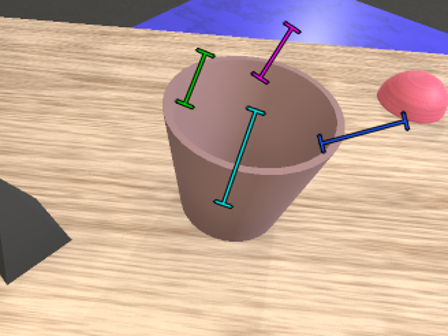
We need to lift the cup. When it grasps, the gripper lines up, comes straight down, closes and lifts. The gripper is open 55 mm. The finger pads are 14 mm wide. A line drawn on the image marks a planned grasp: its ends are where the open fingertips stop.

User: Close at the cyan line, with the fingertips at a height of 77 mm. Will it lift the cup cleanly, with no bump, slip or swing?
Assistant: No
